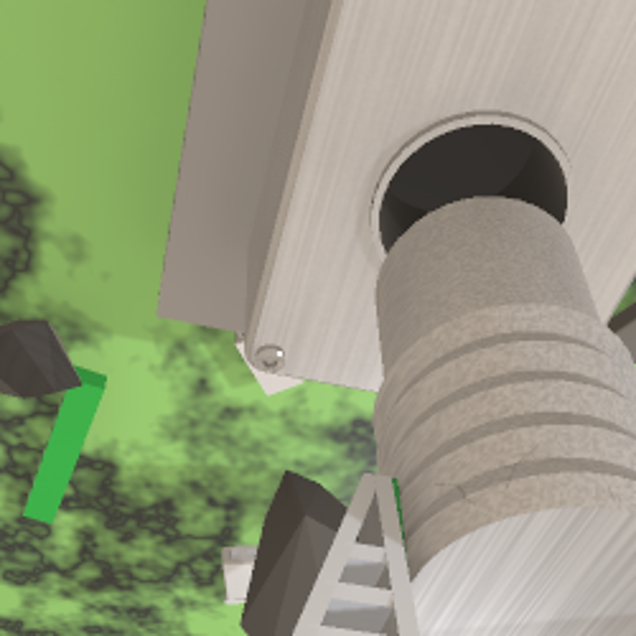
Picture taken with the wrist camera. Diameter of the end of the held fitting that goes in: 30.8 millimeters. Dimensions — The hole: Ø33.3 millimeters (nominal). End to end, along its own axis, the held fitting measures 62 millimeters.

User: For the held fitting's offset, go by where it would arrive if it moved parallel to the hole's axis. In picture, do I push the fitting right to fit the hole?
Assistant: Yes
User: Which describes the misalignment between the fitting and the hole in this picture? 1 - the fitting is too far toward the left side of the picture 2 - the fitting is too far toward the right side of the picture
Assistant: 1
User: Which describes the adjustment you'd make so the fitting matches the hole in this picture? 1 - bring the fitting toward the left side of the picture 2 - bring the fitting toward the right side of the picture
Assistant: 2
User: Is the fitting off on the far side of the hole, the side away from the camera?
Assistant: No
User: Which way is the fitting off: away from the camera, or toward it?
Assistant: toward
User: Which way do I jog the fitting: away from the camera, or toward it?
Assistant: away
